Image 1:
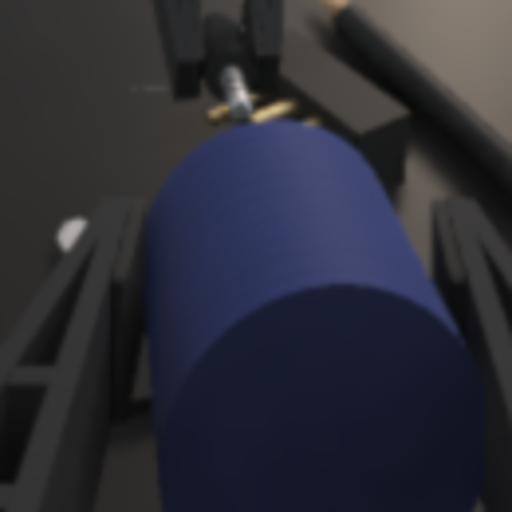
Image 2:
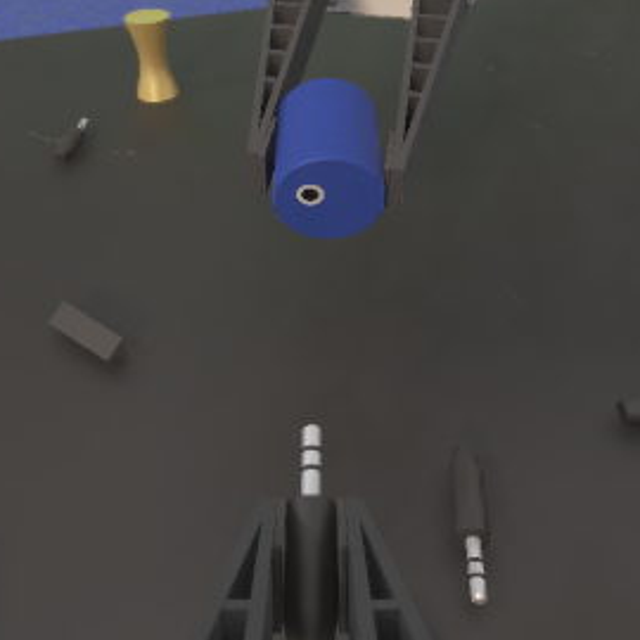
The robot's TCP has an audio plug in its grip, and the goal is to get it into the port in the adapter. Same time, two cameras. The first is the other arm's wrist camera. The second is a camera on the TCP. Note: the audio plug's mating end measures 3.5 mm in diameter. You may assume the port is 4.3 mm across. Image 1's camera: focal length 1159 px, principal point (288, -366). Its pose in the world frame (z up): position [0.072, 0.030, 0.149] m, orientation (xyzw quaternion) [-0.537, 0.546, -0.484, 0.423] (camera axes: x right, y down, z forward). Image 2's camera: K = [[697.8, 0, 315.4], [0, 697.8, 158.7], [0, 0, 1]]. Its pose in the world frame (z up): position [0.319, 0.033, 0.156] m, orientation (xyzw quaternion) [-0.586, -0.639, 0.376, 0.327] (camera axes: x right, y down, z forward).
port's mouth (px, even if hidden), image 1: (309, 221)
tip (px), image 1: (240, 111)
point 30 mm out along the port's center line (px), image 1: (266, 108)
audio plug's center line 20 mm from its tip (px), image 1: (226, 62)
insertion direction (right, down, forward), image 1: [0.17, 0.00, -0.99]
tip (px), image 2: (311, 427)
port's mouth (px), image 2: (310, 194)
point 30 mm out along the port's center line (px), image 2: (309, 296)
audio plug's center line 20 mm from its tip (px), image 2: (311, 542)
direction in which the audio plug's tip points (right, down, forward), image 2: [0.00, -0.65, 0.76]
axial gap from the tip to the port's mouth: 53.0 mm
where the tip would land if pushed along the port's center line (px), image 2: (312, 223)
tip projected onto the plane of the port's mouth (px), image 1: (304, 311)

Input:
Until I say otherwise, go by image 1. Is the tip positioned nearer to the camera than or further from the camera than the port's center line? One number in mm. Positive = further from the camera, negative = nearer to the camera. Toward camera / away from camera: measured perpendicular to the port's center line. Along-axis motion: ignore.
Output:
9.0

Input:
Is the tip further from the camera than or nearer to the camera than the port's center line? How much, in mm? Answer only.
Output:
9.0 mm further
